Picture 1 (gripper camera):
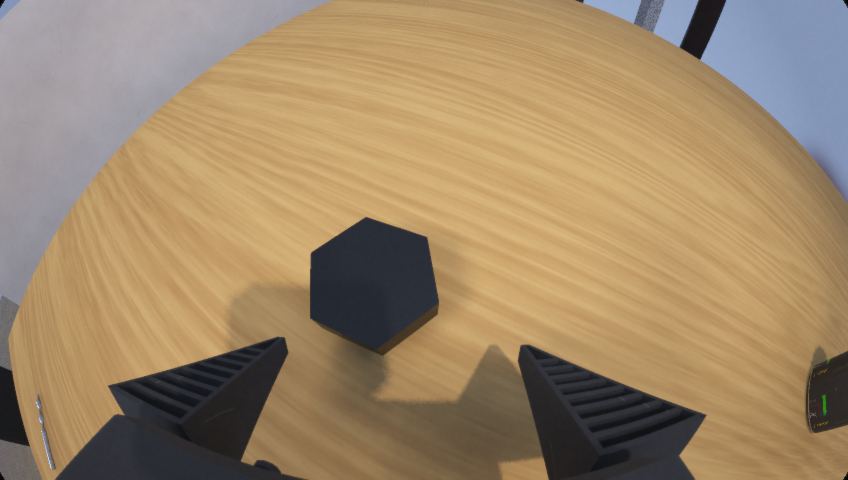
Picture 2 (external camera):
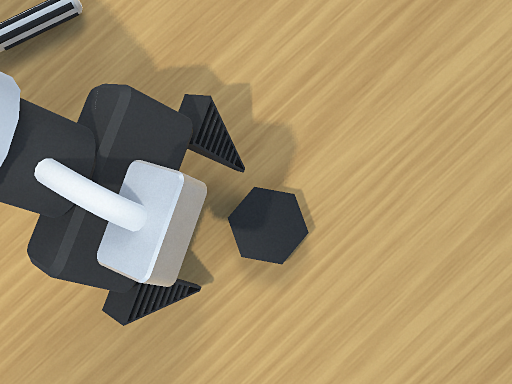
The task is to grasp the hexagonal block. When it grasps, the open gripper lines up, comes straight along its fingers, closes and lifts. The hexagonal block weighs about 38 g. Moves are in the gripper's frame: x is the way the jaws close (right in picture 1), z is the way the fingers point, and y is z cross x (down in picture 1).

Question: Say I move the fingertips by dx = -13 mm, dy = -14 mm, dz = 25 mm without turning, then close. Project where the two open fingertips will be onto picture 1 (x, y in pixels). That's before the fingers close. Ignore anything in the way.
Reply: [279, 286] and [479, 292]

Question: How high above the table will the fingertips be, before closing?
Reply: 14 mm

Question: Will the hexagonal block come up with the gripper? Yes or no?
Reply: Yes

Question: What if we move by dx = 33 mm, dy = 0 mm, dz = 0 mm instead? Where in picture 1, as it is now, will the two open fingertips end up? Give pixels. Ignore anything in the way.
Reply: [367, 352] and [593, 345]

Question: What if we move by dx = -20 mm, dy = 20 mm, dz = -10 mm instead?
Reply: [247, 390] and [465, 411]

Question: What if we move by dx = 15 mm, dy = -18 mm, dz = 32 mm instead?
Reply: [339, 275] and [537, 277]

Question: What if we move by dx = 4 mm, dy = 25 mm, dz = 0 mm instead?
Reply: [308, 392] and [519, 398]

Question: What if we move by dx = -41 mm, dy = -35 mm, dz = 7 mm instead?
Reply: [201, 251] and [408, 257]

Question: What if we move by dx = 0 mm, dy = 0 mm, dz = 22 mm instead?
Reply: [305, 319] and [506, 324]

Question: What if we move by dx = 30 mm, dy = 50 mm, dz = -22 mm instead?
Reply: [362, 474] and [573, 463]
